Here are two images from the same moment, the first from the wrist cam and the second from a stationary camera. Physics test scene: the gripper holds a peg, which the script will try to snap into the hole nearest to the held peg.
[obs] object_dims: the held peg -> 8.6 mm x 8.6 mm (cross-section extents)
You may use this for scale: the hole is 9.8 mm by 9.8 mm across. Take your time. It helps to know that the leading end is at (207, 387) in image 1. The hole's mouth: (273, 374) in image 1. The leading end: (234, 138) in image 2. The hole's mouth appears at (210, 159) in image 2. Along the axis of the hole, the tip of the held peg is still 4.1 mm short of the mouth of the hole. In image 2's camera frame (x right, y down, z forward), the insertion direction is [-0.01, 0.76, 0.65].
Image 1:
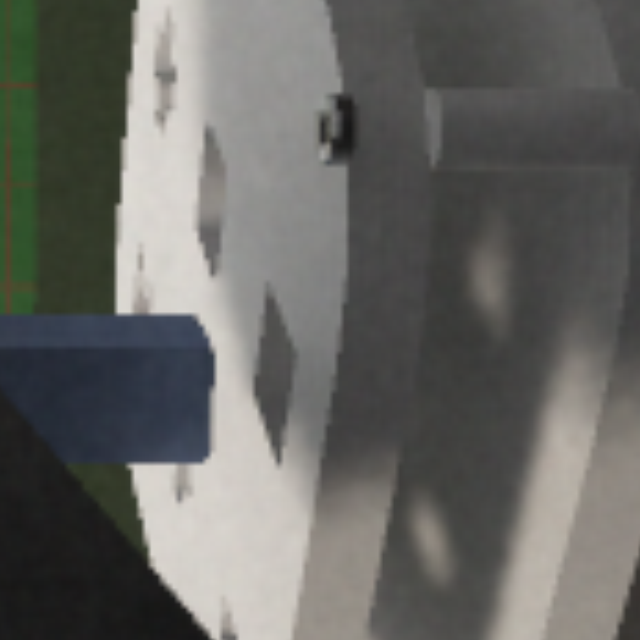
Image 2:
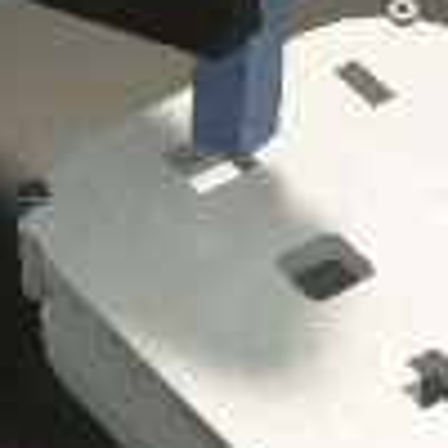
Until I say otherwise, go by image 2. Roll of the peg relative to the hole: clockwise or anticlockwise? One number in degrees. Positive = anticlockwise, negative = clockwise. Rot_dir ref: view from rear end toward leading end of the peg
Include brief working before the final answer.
Across its leading end, its midline runs from (213, 126) to (255, 150)
Matched to the hole, that would run from (218, 122) to (250, 154)
So it's rolled about 16° anticlockwise
Answer: 16
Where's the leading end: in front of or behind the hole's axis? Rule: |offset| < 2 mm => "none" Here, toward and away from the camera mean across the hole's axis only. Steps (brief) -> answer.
Image 2: leading end at (234, 138), hole at (210, 159)
Image 1: leading end at (207, 387), hole at (273, 374)
Let g be the gap along the axis, d the offset away from image 2's camera, and s the offset to the right in image 2
s ≈ 3.3 mm
In image 2 it looks 2.7 mm out along the axis: 0.74 g + 0.67 d = 2.7
In image 1 it looks 4.7 mm out along the axis: 0.97 g - 0.09 d + 0.21 s = 4.7
Solving: g = 4.1 mm, d = -0.5 mm
Answer: none
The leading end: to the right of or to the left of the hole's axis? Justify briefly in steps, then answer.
Leading end at (234, 138), hole at (210, 159)
Gap along the axis ≈ 4.1 mm
Pushed straight in, it lands at (235, 160)
Its miss has a component of 24.3 px to the right
Scale that way ≈ 7.33 px/mm
Offset = 24.3 / 7.33 = 3.3 mm
Answer: right
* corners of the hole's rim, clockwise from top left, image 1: (268, 280), (296, 354), (279, 471), (252, 393)
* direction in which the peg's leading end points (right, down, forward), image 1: [1.00, 0.00, -0.07]
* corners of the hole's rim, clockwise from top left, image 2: (160, 155), (219, 126), (260, 164), (202, 193)
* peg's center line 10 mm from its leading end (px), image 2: (237, 84)
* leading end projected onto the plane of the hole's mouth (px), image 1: (263, 387)
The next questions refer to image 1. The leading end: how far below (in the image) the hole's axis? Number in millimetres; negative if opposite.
0.9
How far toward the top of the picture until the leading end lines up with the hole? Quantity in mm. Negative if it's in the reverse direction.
0.9
